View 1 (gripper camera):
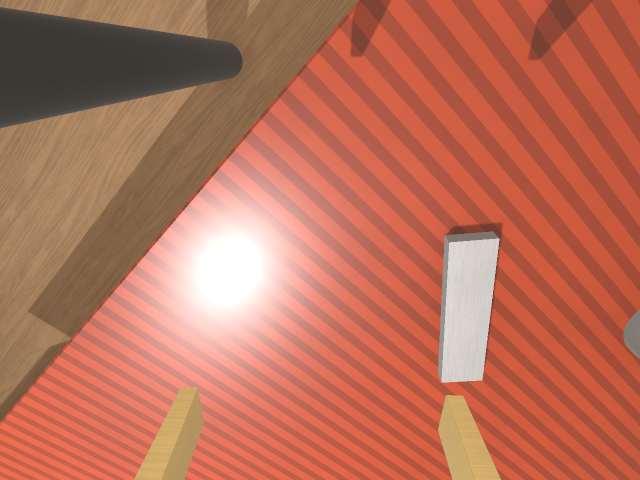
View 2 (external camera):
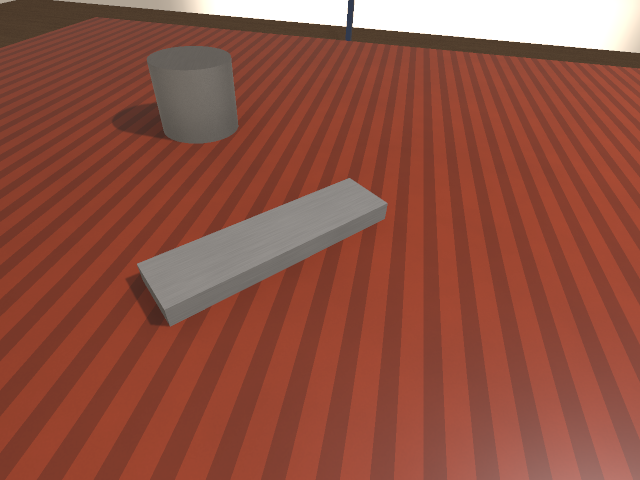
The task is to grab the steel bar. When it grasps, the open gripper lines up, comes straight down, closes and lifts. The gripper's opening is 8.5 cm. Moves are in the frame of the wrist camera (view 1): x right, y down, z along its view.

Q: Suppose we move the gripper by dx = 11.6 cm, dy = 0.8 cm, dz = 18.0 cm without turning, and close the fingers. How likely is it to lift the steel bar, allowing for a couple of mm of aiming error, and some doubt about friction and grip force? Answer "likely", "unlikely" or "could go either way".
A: likely

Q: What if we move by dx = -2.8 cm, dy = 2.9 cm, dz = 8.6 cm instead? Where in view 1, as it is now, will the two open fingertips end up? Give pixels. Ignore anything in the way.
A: [199, 391] and [344, 395]

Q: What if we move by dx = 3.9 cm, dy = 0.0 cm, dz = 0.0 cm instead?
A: [311, 406] and [553, 413]

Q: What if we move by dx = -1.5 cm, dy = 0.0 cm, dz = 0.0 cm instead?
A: [157, 406] and [398, 413]

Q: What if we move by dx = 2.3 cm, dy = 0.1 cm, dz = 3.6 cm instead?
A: [278, 373] and [467, 379]
